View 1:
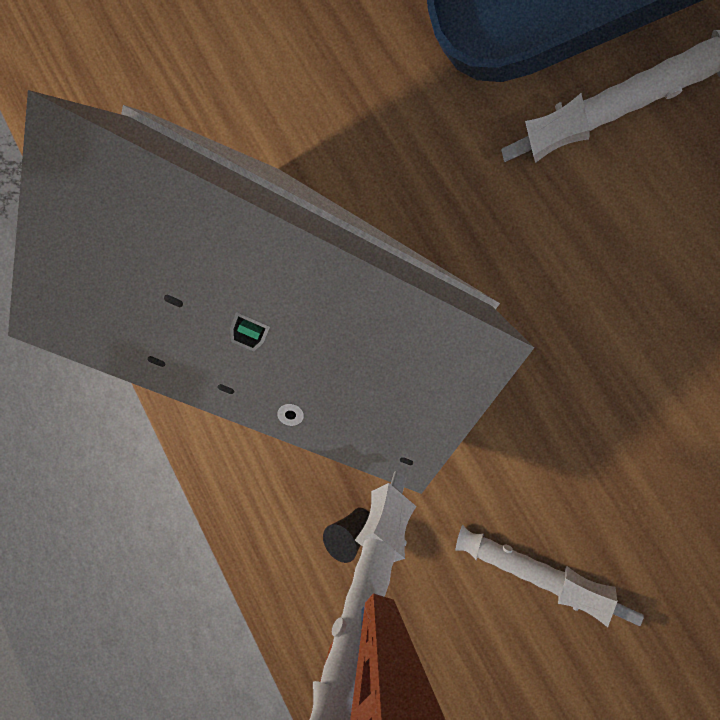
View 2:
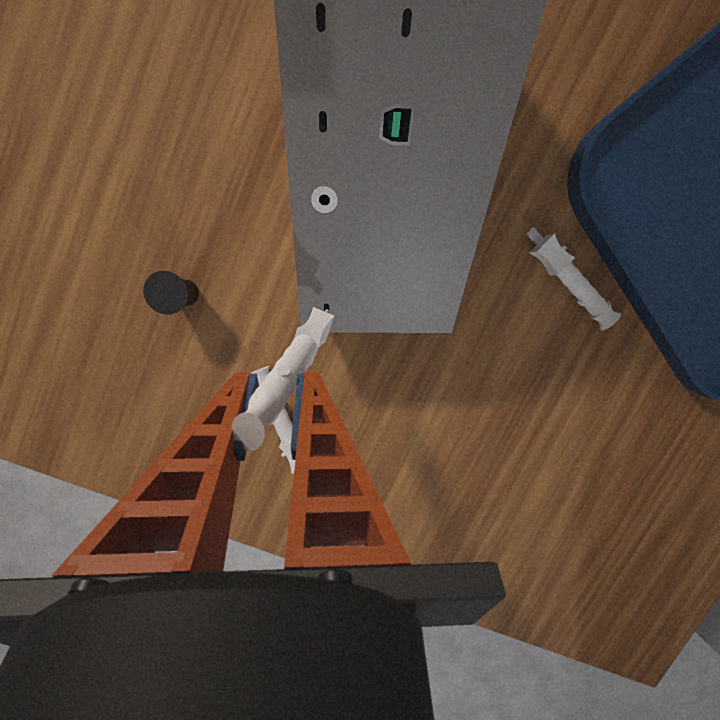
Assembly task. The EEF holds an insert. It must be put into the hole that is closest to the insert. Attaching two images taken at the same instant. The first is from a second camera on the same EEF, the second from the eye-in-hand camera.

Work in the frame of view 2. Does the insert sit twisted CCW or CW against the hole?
It sits twisted 15° CW.
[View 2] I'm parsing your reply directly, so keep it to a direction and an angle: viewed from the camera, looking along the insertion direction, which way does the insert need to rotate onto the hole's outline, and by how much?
counterclockwise 15°
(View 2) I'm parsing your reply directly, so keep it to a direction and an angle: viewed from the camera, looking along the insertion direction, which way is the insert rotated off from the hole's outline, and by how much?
clockwise 15°
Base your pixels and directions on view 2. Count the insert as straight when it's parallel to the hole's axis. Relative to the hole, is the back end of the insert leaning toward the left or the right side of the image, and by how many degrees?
Toward the left side, 15 degrees
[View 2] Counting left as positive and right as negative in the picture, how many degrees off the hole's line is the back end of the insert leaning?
15°
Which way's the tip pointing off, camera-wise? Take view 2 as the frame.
Away from the camera.
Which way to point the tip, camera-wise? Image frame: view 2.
Toward the camera.
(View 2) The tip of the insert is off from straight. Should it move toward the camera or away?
toward
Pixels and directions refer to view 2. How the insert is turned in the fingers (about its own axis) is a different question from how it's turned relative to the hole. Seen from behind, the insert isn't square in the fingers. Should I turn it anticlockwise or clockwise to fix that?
anticlockwise
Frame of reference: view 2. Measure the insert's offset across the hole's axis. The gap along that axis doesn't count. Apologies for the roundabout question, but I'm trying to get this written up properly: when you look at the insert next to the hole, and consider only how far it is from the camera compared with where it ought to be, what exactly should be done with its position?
Move it farther from the camera
